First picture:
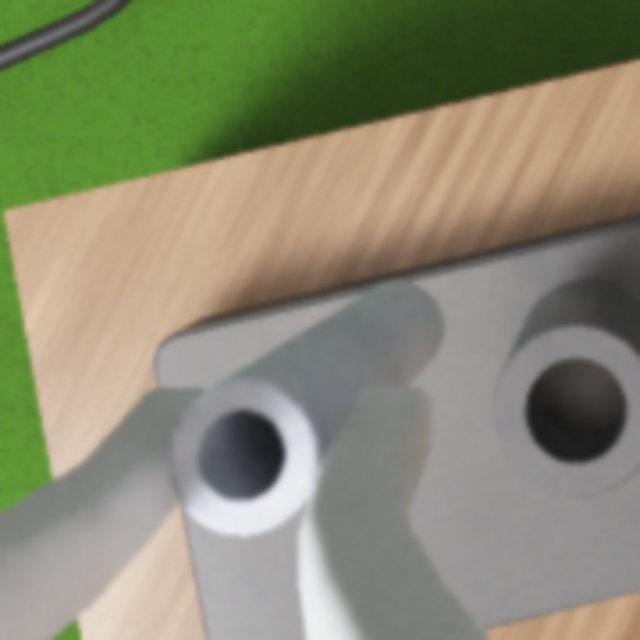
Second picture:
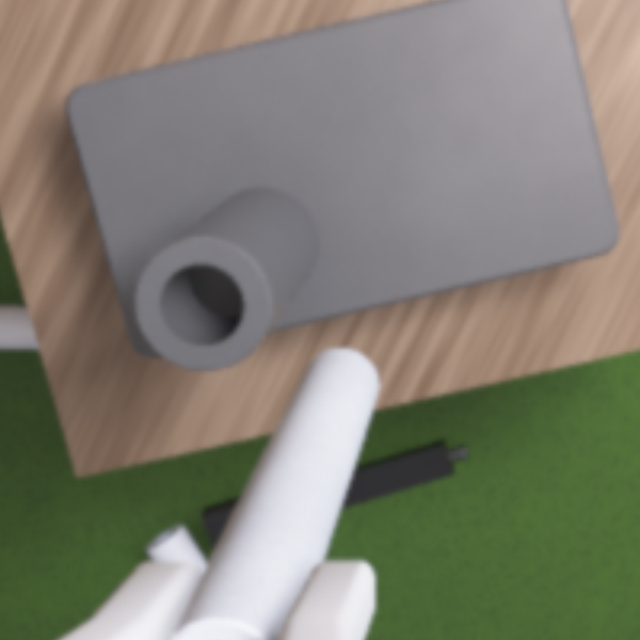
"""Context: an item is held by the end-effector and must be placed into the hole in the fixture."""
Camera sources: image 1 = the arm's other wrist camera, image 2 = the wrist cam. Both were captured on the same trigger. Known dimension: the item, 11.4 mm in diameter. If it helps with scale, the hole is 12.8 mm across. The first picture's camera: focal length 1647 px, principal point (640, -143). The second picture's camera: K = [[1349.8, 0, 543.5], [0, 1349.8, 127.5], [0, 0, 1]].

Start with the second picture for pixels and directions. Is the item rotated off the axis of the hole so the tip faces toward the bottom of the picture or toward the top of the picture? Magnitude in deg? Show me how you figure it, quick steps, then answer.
Tip at (340, 385)
50 mm back along its center line: (276, 539)
If it were straight, that would be at (273, 525)
The difference has a component of 13.7 px toward the bottom of the picture
At about 8.51 px/mm, that's 13.7 / 8.51 = 1.6 mm
Its rear end leans asin(1.6 / 50) = 2° that way, so its tip points toward the top of the picture
Final answer: Up, 2°
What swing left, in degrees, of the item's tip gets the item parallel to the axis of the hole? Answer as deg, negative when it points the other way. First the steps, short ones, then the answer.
Tip at (340, 385)
50 mm back along its center line: (276, 539)
If it were straight, that would be at (273, 525)
The difference has a component of 2.5 px right
At about 8.91 px/mm, that's 2.5 / 8.91 = 0.3 mm
Its rear end leans asin(0.3 / 50) = 0° that way
Final answer: 0
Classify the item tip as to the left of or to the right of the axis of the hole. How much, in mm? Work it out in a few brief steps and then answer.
Tip at (340, 385), hole at (202, 305)
Gap along the axis ≈ 5.4 mm
Pushed straight in, it lands at (345, 374)
Its miss has a component of 141.7 px right
Scale that way ≈ 6.57 px/mm
Offset = 141.7 / 6.57 = 21.6 mm
Final answer: Right, 21.6 mm
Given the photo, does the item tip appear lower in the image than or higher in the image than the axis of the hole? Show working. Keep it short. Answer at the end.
Tip at (340, 385), hole at (202, 305)
Gap along the axis ≈ 5.4 mm
Pushed straight in, it lands at (345, 374)
Its miss has a component of 68.9 px toward the bottom of the picture
Scale that way ≈ 6.39 px/mm
Offset = 68.9 / 6.39 = 10.8 mm
Final answer: Lower
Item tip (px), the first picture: (398, 328)
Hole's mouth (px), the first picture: (576, 410)
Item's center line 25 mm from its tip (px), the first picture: (362, 357)
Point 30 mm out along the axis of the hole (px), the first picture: (565, 469)
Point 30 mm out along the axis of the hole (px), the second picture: (144, 364)
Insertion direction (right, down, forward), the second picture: [0.00, -0.13, 0.99]
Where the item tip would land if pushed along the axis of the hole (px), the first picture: (404, 321)
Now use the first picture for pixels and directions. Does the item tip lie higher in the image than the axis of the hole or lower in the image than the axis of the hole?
Higher
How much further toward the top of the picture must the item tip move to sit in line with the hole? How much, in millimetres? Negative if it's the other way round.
-10.8
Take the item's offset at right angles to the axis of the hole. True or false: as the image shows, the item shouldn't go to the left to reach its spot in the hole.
True
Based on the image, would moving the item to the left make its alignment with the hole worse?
Yes
